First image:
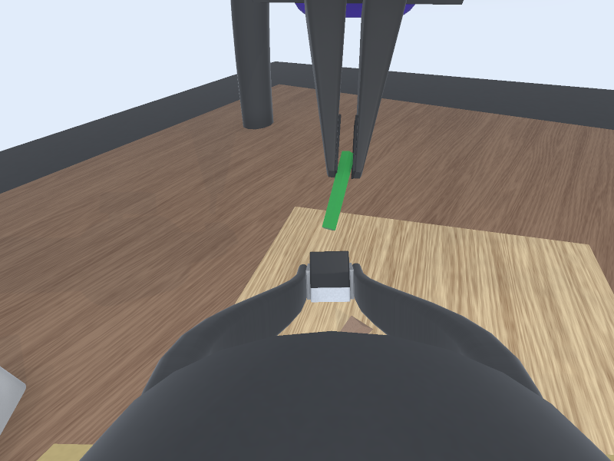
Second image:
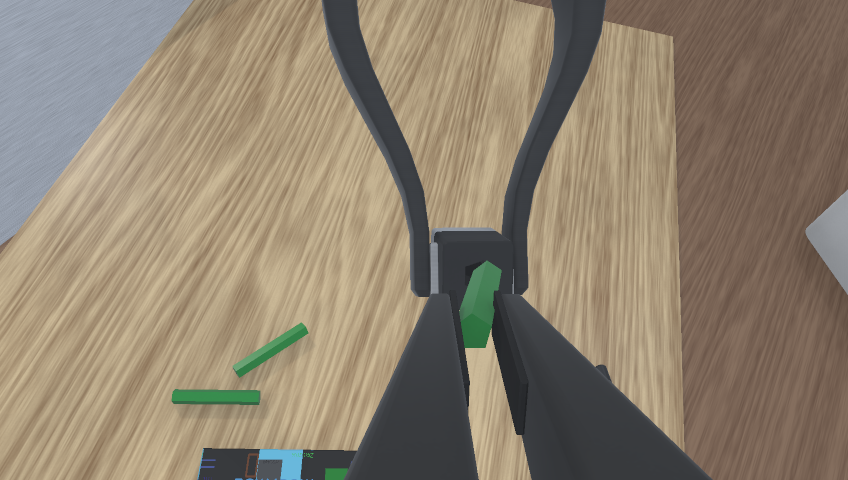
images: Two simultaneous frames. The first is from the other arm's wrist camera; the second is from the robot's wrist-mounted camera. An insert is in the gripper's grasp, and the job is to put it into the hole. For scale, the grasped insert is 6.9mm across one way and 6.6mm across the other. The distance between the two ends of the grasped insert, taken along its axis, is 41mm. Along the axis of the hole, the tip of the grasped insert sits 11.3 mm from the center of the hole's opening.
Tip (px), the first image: (328, 228)
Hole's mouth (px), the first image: (329, 251)
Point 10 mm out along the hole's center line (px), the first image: (328, 231)
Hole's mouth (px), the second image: (478, 275)
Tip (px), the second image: (487, 274)
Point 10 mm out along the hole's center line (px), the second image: (486, 285)
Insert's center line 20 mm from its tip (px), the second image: (481, 299)
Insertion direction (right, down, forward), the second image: [-0.11, -0.16, 0.98]
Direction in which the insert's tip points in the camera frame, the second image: [0.17, -0.20, 0.97]
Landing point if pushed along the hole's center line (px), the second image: (478, 265)
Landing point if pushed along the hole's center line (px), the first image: (329, 251)

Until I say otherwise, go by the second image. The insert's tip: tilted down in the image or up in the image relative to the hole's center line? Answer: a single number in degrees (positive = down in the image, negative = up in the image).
-2

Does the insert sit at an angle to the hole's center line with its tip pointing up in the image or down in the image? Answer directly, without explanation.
Up

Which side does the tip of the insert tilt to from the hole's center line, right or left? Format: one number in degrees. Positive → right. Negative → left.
16

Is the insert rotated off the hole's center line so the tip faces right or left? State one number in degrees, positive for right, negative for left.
16

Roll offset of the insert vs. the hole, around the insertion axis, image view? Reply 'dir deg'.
ccw 23

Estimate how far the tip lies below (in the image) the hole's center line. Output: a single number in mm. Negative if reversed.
-3
